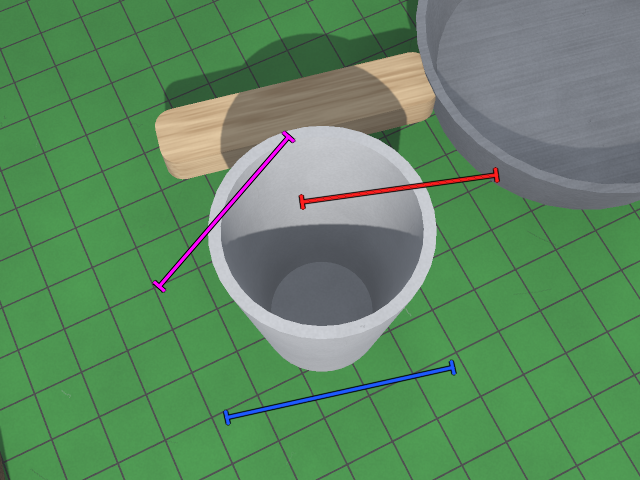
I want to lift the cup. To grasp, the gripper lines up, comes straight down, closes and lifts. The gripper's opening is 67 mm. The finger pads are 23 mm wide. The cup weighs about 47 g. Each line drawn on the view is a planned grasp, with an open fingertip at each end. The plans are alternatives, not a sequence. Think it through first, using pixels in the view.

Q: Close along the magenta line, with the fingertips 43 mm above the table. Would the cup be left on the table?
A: Open fingertips: (159, 286) and (288, 136)
Way in: clear.
The fingers overlap it by 43 mm from their tips.
They only catch its edge, so the first finger pushes it aside.
Answer: Yes.

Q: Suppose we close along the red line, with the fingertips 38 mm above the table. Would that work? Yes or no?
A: Open fingertips: (302, 202) and (496, 174)
Way in: a finger hits the cup at (298, 140).
Answer: No
